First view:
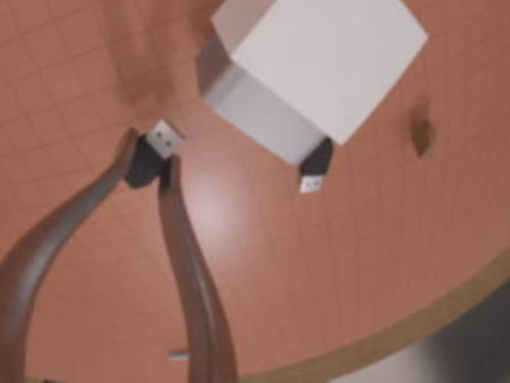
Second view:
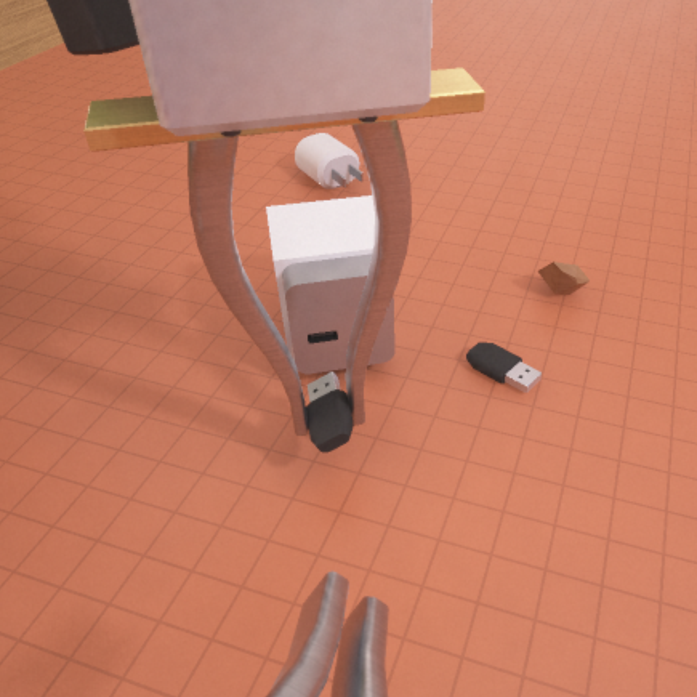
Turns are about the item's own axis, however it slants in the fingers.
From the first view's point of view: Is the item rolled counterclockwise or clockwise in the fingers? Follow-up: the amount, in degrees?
26° clockwise

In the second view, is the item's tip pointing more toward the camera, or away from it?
away
